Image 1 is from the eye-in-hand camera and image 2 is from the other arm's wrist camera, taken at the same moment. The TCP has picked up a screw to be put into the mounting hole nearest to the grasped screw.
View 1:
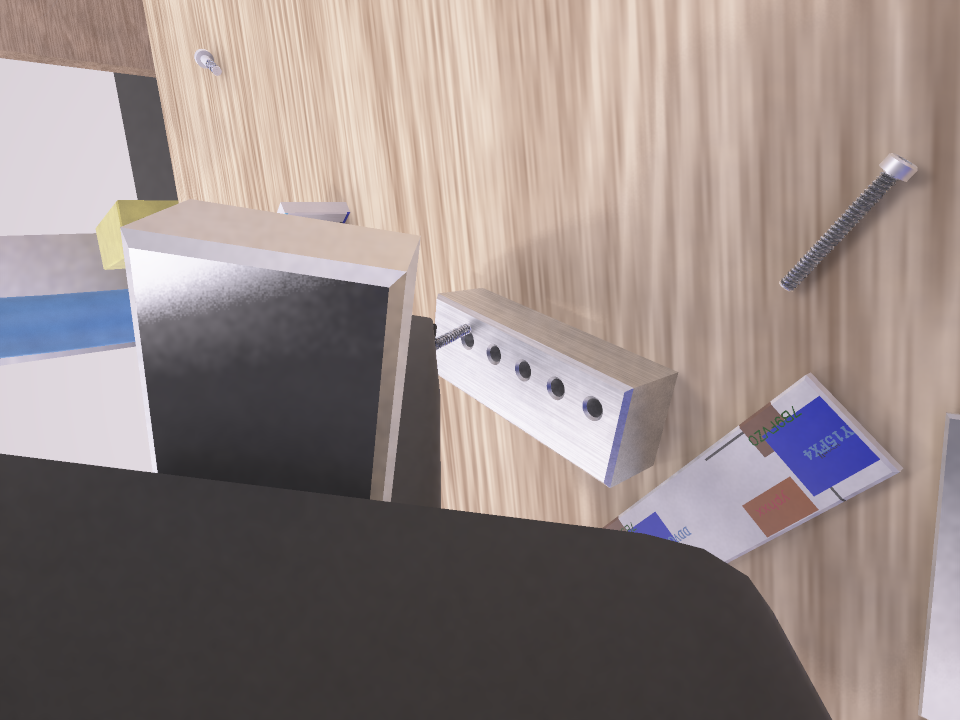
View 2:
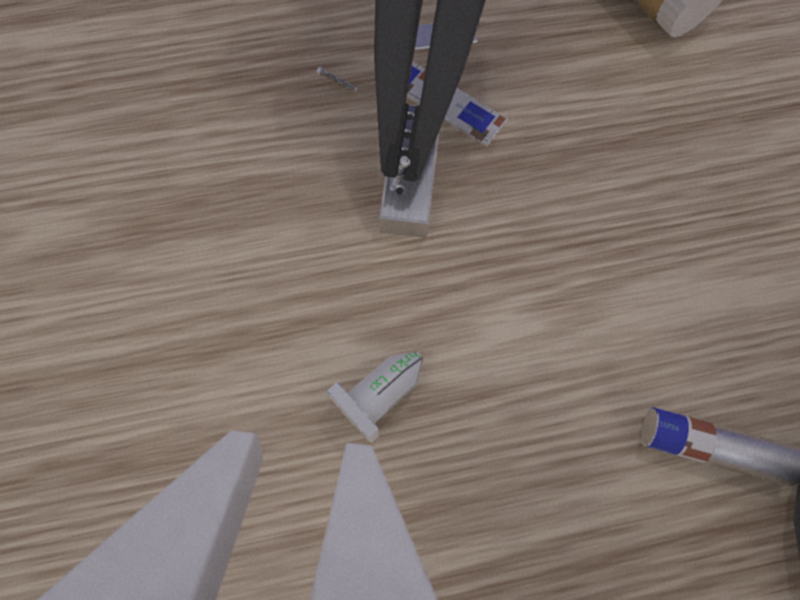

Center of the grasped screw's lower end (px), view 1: (468, 327)
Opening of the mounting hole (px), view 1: (467, 339)
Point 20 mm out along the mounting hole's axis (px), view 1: (404, 352)
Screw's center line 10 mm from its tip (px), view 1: (439, 342)
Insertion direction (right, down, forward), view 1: [0.76, -0.17, 0.62]
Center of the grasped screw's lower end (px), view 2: (392, 188)
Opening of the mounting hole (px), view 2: (399, 190)
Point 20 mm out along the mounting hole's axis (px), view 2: (400, 169)
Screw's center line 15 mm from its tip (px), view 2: (400, 172)
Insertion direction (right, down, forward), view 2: [-0.01, 0.32, 0.95]
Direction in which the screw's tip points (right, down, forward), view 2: [-0.25, 0.35, 0.90]
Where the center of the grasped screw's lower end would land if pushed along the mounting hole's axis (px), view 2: (392, 188)
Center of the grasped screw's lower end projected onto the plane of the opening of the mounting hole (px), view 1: (469, 327)
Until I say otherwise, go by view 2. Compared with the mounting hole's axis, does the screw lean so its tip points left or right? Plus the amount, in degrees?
14° left
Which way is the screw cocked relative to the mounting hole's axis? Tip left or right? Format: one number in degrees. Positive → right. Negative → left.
-14
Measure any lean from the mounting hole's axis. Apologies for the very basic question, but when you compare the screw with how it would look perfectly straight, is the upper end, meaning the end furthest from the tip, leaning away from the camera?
Yes
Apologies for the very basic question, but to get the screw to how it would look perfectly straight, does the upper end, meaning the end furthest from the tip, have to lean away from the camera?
No
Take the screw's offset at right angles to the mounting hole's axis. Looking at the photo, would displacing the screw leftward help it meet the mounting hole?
No
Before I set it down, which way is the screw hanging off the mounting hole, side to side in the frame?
Left
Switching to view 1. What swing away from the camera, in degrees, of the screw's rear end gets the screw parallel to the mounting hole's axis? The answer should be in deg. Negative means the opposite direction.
-3
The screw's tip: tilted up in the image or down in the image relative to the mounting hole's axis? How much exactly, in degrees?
14° up
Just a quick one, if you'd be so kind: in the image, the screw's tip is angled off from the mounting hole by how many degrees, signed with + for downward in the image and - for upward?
-14°
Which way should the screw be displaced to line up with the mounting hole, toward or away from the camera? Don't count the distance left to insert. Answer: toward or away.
away
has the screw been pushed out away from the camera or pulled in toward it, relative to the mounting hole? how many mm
pulled in toward the camera, 1.9 mm
